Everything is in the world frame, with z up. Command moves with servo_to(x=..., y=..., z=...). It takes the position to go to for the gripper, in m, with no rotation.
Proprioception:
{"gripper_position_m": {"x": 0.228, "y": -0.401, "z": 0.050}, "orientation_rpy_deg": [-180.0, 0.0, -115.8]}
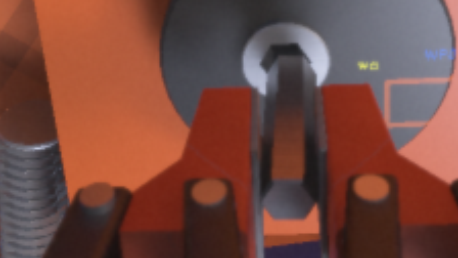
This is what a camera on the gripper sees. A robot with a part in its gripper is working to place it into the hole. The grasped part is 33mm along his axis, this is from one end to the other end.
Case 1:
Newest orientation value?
[-180.0, 0.0, -115.8]
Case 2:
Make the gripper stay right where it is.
servo_to(x=0.228, y=-0.401, z=0.050)
